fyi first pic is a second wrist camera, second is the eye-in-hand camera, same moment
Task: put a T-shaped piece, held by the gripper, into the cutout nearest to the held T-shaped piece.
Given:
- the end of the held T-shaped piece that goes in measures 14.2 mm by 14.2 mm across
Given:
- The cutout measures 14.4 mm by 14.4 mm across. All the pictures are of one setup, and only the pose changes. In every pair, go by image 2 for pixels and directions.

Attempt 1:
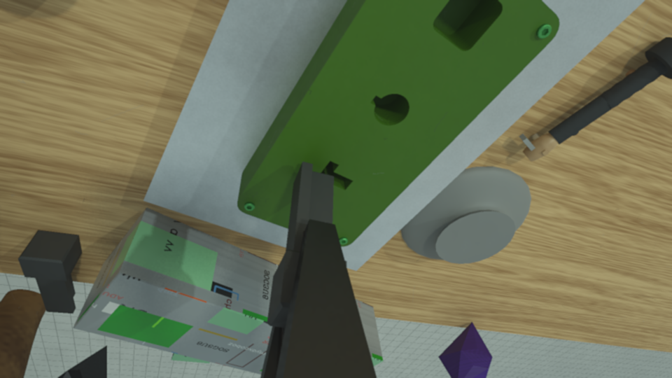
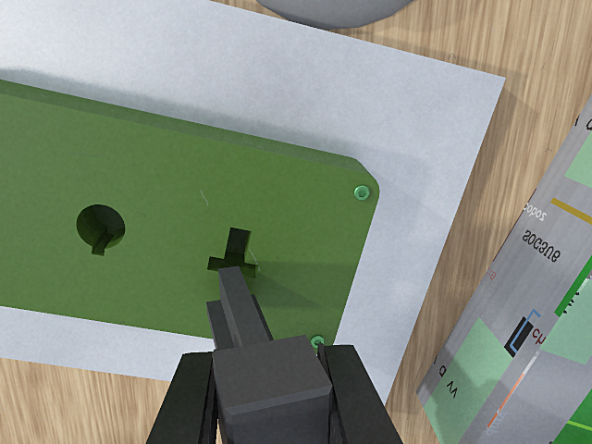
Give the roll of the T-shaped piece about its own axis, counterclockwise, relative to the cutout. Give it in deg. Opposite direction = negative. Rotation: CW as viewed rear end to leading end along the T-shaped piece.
14
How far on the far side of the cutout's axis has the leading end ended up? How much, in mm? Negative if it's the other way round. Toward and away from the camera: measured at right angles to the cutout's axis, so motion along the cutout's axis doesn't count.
10.0
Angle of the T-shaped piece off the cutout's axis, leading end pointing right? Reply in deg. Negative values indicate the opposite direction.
-12
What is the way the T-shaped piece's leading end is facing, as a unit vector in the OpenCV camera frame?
[-0.28, -0.38, 0.88]
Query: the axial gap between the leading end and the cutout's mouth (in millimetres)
3.1

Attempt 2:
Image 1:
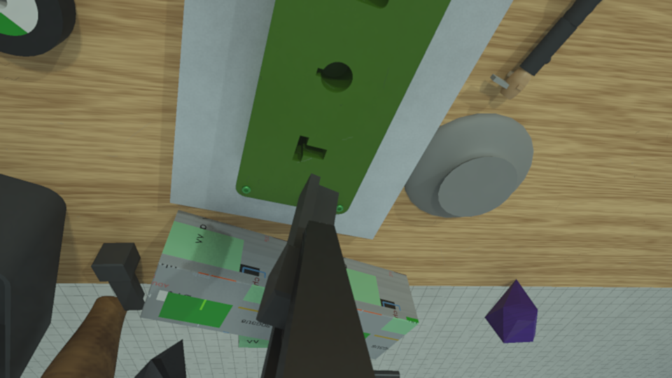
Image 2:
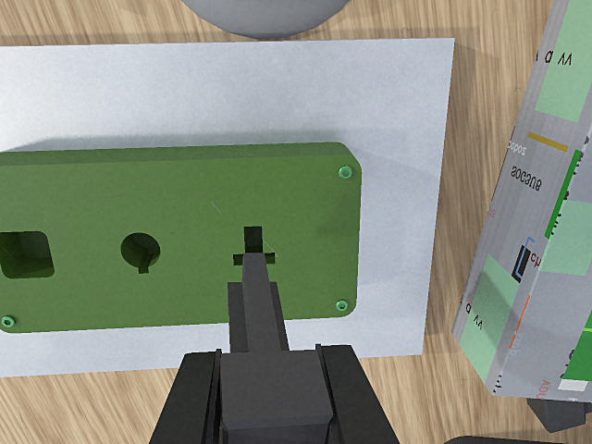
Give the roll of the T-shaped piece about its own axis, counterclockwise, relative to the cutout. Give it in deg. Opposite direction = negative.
-5
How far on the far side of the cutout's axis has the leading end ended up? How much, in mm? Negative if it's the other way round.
-3.9
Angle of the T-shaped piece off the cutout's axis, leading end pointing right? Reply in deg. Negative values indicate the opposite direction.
-5
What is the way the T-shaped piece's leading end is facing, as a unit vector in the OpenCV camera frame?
[-0.14, -0.52, 0.85]
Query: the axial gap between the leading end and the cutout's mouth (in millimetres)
26.6

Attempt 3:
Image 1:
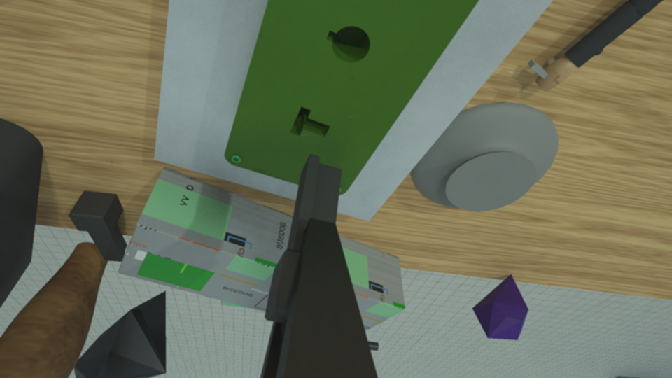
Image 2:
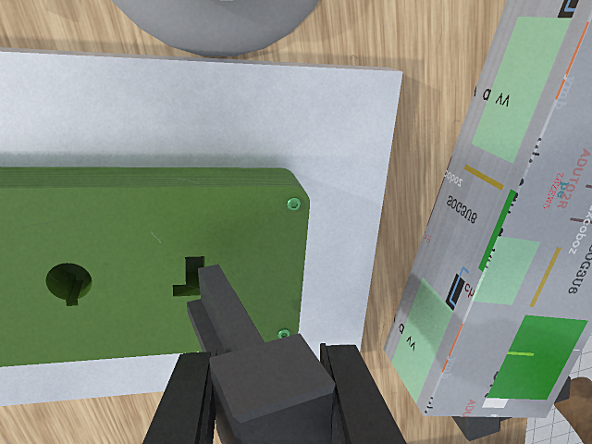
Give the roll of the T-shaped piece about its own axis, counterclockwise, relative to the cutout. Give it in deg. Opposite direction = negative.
5
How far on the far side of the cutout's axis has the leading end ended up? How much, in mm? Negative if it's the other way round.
-6.8
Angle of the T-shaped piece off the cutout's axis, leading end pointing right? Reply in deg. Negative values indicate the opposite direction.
-11
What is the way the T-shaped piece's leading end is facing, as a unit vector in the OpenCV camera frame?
[-0.39, -0.40, 0.83]
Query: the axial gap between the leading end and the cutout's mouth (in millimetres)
18.4
